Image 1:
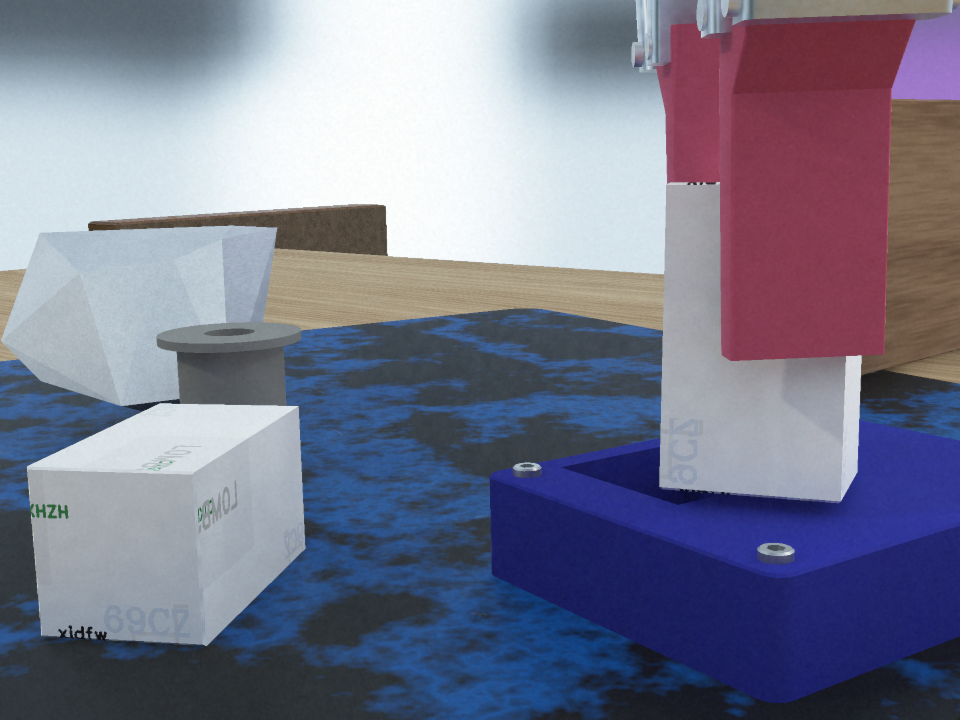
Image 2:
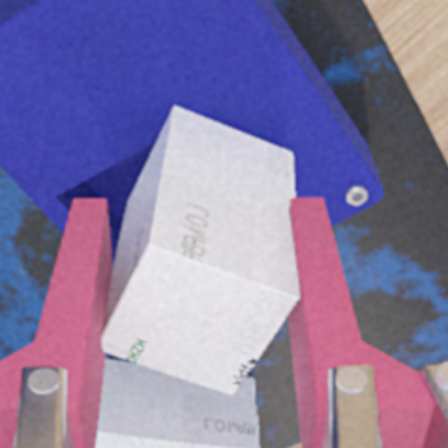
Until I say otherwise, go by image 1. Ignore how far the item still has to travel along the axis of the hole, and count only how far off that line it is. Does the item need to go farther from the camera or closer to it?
Farther from the camera, by 10.9 mm.
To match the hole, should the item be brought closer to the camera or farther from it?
Farther
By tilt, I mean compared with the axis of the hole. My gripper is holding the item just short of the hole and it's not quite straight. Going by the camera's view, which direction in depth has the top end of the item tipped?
Away from the camera
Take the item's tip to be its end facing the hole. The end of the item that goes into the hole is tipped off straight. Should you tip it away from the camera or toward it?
away
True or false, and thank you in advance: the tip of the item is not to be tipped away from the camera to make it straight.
False
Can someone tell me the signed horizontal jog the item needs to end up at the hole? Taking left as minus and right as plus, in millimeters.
-13.1 mm
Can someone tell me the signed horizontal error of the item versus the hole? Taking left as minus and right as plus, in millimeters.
+13.1 mm
